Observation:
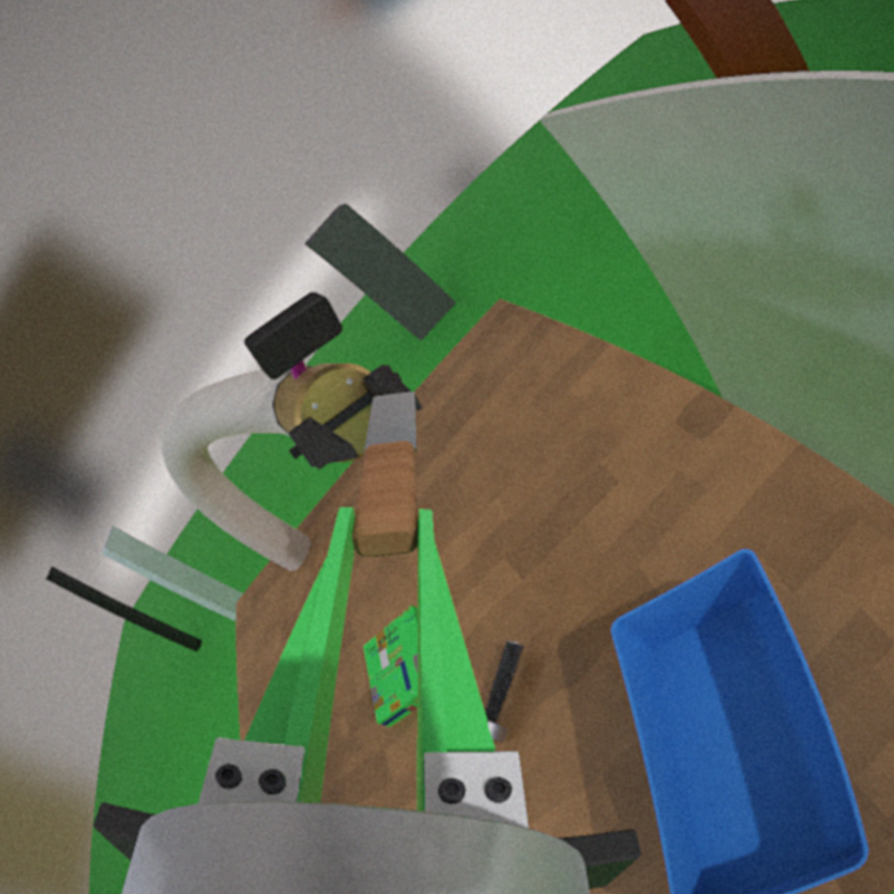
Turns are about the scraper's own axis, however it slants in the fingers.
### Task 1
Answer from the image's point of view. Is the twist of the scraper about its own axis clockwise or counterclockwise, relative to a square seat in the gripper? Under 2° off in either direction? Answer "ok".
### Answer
counterclockwise
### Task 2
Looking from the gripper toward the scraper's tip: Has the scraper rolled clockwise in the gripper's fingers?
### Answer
no
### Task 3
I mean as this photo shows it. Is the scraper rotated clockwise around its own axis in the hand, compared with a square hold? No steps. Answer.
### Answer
no
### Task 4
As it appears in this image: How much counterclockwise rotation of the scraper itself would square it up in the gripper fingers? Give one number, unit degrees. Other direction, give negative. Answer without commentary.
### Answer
-9
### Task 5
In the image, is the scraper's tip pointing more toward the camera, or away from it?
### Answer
away
